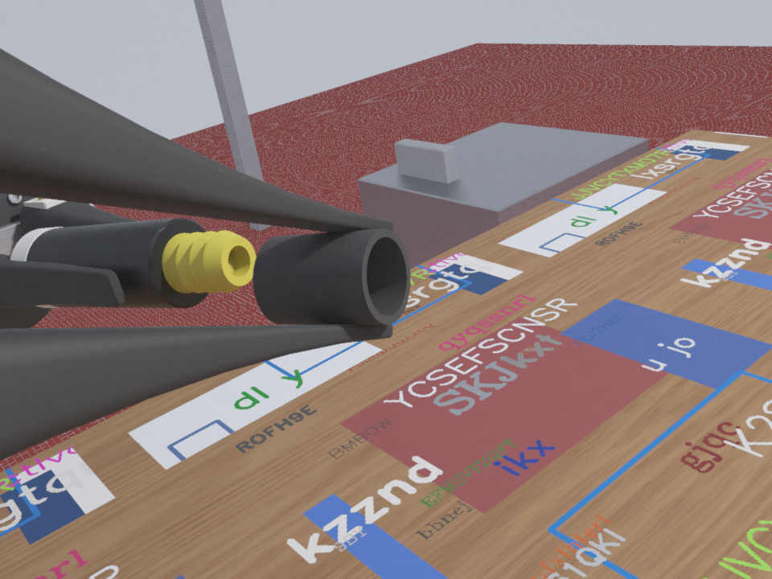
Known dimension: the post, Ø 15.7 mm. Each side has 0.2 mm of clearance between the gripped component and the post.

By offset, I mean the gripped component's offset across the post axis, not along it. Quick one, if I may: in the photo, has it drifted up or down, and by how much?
Down, 4.7 mm
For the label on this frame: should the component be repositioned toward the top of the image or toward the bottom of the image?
Top
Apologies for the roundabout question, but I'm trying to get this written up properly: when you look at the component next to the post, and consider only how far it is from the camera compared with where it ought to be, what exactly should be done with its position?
Move it farther from the camera
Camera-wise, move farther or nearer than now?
Farther
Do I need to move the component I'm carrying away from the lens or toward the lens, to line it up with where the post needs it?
I need to move it away from the lens.
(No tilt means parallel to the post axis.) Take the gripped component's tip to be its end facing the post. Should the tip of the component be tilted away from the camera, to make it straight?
Yes
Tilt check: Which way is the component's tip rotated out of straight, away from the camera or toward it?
The tip is rotated 3° toward the camera.
